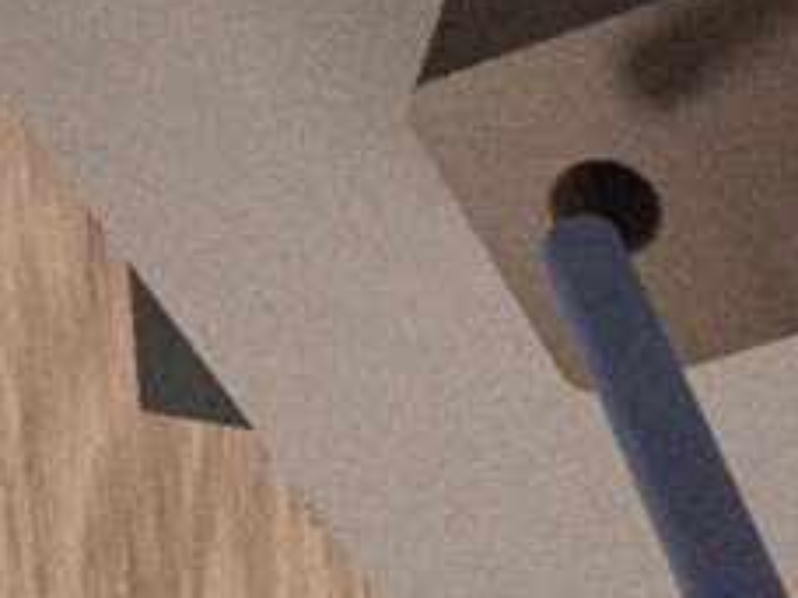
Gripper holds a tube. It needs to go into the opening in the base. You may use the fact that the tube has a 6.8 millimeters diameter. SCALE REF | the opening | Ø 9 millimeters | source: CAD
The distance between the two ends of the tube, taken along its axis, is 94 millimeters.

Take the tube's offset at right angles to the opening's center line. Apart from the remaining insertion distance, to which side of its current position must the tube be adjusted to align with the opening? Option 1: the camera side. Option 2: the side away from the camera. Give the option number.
2
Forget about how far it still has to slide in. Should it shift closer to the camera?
No
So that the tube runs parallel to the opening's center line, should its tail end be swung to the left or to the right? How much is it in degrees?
Left, 21°
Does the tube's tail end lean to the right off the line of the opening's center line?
Yes
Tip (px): (581, 252)
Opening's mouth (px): (605, 209)
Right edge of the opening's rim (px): (657, 223)
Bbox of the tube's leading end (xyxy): [540, 215, 622, 287]
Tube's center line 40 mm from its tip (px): (723, 570)
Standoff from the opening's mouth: 13 mm
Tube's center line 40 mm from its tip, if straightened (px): (508, 583)
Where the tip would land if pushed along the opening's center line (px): (601, 162)
